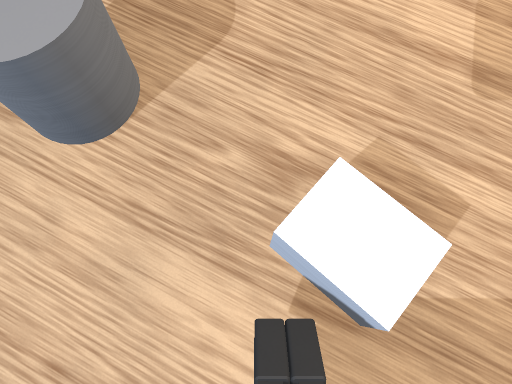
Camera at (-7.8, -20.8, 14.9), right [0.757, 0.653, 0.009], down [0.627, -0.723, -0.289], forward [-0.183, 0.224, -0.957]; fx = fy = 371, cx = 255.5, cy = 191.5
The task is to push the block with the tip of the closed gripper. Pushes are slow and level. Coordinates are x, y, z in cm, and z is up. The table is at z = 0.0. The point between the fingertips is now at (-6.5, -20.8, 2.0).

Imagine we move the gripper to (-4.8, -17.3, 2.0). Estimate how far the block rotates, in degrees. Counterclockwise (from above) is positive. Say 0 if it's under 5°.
39

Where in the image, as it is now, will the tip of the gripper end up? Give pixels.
(388, 283)

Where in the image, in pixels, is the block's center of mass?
(350, 245)

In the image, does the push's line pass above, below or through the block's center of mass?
Below it
